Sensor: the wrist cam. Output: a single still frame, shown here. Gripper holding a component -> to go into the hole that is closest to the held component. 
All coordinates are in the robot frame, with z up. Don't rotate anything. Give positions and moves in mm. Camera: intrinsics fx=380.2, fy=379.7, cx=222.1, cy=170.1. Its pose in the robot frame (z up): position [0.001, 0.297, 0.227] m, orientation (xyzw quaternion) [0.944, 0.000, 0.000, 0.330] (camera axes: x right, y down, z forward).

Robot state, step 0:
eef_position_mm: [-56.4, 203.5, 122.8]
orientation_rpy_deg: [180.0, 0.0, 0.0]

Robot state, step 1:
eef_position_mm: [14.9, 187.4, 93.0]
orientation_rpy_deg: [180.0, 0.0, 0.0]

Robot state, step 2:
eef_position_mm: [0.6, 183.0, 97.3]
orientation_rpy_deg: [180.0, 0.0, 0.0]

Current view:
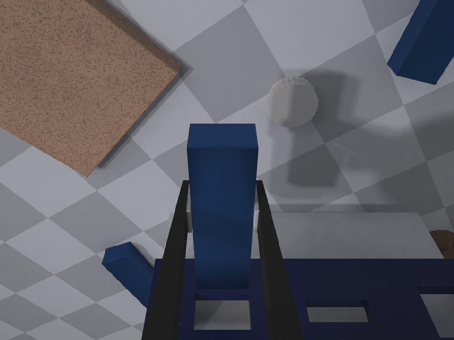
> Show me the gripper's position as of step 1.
[14.9, 187.4, 93.0]

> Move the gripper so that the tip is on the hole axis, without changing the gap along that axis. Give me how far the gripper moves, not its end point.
[-0.2, 0.0, 2.4]

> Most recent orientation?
[180.0, 0.0, 0.0]
